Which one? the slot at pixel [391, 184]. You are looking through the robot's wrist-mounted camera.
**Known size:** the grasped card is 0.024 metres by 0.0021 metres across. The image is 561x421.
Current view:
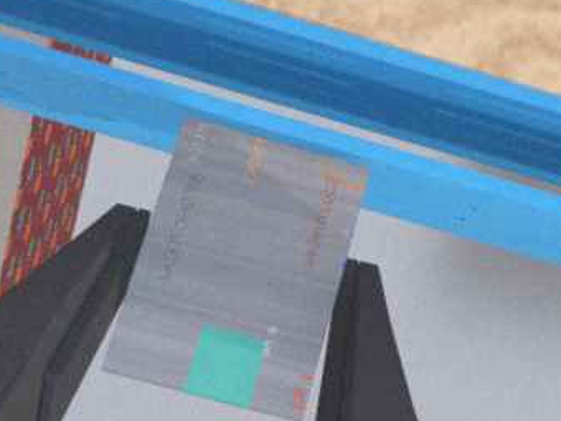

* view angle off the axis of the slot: 80°
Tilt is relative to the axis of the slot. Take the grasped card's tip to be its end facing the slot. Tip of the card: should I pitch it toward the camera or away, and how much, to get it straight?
Toward, 5°
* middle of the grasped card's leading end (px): (278, 144)
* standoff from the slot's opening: 1 mm
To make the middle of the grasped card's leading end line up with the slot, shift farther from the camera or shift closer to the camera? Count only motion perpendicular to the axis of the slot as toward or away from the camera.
farther
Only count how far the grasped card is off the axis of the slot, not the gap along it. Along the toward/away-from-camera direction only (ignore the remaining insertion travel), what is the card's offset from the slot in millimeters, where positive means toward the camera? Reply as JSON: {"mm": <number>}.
{"mm": 13}
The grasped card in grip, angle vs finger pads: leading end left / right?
right
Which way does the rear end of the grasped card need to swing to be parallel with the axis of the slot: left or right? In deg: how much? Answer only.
left, 1°
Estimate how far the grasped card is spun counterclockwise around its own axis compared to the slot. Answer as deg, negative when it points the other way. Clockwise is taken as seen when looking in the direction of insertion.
-1
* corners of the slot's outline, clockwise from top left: (305, 158), (477, 207), (474, 210), (305, 161)
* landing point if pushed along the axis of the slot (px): (281, 134)
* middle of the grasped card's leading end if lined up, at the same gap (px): (388, 194)
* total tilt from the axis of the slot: 5°
